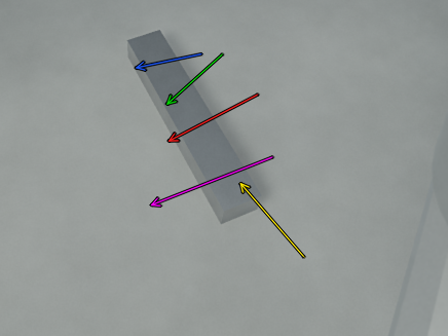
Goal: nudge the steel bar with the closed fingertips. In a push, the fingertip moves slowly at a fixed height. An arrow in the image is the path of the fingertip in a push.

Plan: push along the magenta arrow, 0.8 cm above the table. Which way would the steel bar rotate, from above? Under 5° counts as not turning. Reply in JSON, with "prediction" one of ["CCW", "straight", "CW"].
{"prediction": "CW"}
